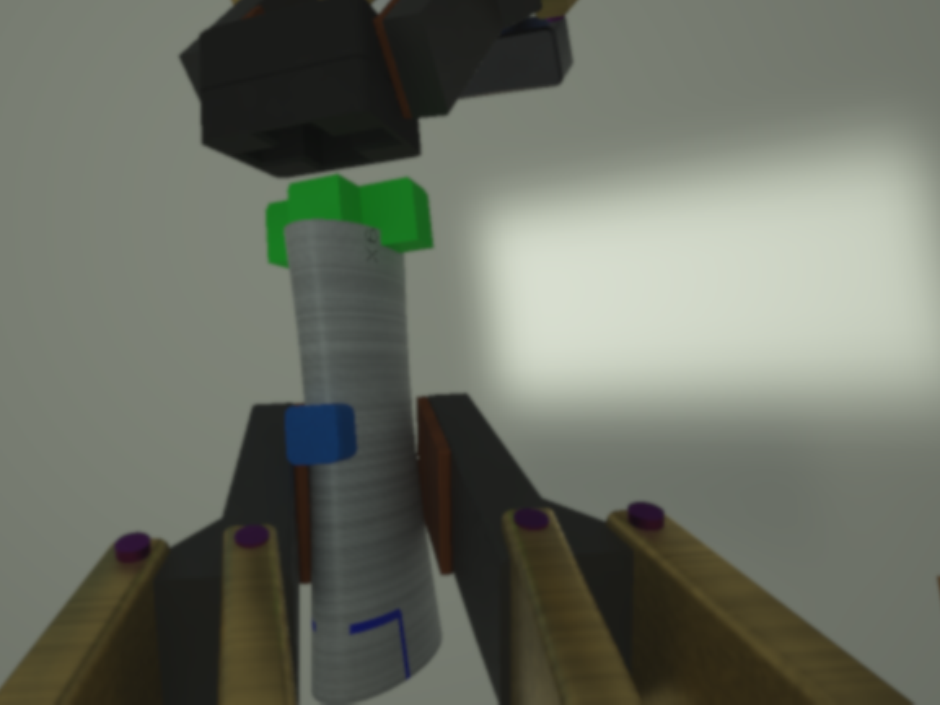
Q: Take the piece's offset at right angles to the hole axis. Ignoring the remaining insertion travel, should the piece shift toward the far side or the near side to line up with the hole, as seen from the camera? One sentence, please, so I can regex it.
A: It should shift toward the far side.
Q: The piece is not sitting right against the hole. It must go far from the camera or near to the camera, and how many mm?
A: Far from the camera, by 8 mm.
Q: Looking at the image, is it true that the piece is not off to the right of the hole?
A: No
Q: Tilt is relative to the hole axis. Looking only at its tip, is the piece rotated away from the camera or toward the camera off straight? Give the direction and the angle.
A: Away from the camera, 2°
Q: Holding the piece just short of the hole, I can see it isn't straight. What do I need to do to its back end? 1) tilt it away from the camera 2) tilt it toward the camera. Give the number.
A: 1
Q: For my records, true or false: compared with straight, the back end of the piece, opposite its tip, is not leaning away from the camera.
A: True
